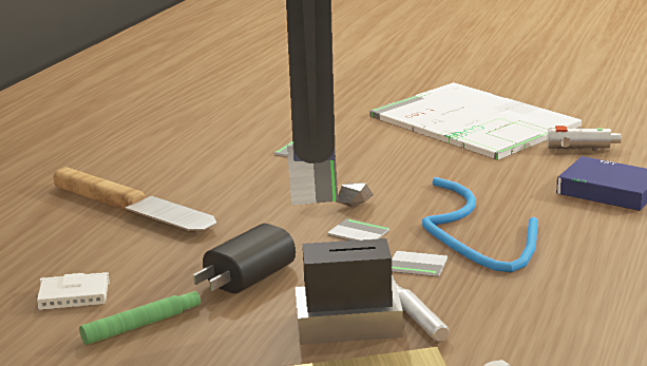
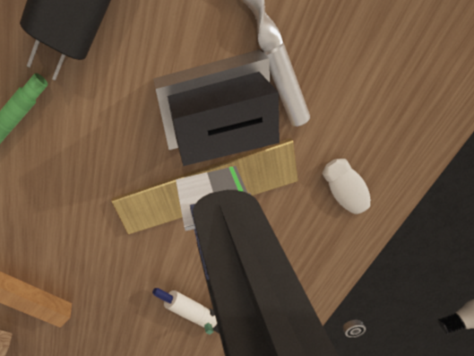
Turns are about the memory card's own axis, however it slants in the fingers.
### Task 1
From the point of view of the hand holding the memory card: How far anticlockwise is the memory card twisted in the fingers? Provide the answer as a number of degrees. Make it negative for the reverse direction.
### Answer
4

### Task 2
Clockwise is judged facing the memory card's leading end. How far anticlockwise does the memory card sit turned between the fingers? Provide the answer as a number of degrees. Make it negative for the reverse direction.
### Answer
-4

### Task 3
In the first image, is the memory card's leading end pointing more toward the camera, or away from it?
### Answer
Away

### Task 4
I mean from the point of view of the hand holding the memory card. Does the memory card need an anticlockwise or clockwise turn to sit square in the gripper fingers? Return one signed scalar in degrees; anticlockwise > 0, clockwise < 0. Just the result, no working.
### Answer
-4
